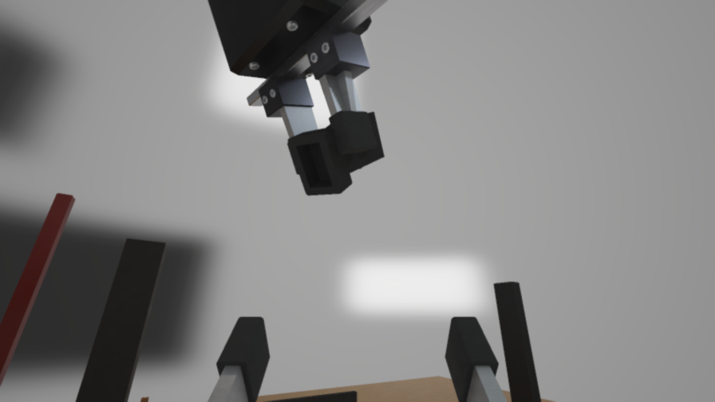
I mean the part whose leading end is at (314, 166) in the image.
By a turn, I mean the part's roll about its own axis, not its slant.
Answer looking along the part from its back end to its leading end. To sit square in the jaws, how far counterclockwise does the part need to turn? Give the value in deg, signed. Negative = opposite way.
-15
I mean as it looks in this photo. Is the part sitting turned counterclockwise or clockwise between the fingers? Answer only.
clockwise
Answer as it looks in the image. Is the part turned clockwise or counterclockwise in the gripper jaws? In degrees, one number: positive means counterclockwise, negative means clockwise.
-15
